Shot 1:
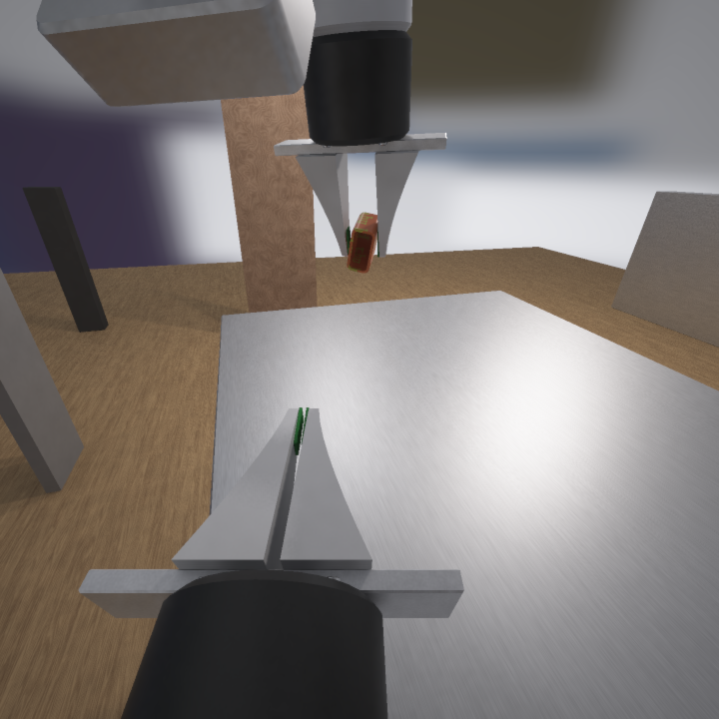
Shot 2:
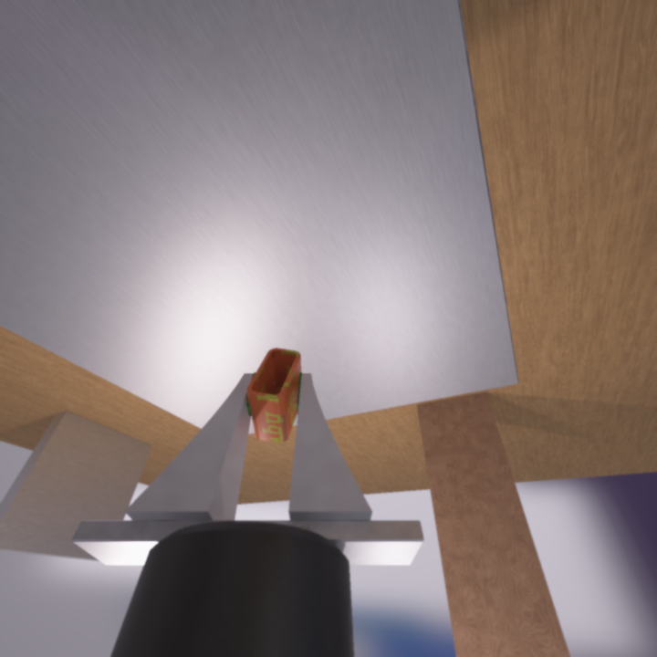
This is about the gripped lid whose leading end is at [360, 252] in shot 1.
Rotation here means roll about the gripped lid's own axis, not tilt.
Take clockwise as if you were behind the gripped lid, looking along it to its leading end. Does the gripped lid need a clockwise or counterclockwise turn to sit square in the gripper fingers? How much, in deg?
Clockwise, 13 degrees
